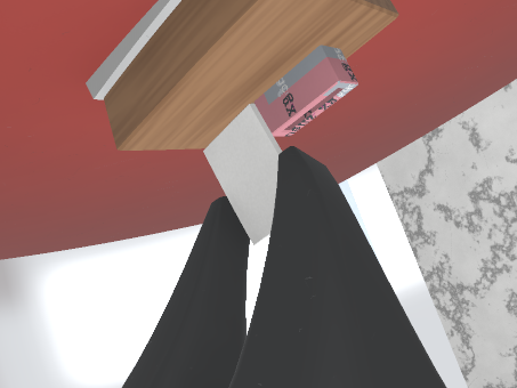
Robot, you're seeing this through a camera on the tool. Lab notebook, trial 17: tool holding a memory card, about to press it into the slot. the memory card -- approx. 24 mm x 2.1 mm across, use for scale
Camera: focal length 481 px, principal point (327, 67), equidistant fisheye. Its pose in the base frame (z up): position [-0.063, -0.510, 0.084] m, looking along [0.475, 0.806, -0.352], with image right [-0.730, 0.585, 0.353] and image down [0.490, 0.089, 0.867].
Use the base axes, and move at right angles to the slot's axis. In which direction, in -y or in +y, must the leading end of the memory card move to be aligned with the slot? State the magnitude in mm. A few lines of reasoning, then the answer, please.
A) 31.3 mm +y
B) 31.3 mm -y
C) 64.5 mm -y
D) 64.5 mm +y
Move right ≈ 25.9 mm, along [-0.79, 0.61, -0.07]
Move away from the camera ≈ 19.6 mm, along [0.61, 0.79, 0.06]
y: 25.9 × 0.61 + 19.6 × 0.79 = 31.3 mm
=> A
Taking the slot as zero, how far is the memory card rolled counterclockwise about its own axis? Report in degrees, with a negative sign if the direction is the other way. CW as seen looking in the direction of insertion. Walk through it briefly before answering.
Across its leading end, its midline runs from (205, 150) to (251, 103)
Matched to the slot, that would run from (205, 150) to (251, 103)
So it's rolled about 0°
=> 0
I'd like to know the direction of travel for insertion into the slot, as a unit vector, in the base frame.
[0.09, 0.00, -1.00]
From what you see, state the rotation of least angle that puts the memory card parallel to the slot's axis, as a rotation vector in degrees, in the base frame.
[5, 4, 0]
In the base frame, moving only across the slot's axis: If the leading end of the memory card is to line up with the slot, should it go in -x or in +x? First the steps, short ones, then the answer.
Move right ≈ 25.9 mm, along [-0.79, 0.61, -0.07]
Move away from the camera ≈ 19.6 mm, along [0.61, 0.79, 0.06]
x: 25.9 × -0.79 + 19.6 × 0.61 = -8.5 mm
=> -x
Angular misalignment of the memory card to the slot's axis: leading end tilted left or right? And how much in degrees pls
left, 6 deg
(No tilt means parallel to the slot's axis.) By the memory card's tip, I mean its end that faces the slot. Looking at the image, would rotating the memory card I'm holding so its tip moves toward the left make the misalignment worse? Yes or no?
Yes
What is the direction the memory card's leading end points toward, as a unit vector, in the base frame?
[0.16, -0.08, -0.98]
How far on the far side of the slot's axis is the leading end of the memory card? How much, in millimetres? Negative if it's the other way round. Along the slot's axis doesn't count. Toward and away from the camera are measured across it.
-19.6
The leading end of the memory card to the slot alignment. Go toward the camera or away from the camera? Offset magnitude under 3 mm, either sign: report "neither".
away
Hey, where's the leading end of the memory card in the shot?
(227, 127)
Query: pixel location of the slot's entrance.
(313, 111)
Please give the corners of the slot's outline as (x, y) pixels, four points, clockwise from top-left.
(282, 131), (337, 89), (345, 89), (290, 131)
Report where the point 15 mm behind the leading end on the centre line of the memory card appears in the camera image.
(251, 172)
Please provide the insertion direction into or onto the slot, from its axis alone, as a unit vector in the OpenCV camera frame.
[-0.42, -0.82, 0.39]
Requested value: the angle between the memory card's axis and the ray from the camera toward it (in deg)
69 deg
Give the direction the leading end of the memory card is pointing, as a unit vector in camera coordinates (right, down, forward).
[-0.52, -0.78, 0.36]
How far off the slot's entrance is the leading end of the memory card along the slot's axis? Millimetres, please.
1.1 mm
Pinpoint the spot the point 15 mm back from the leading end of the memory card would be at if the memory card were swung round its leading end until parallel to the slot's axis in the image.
(246, 175)
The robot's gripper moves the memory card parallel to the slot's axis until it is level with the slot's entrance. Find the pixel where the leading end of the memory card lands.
(225, 124)
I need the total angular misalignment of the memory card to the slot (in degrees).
6 deg
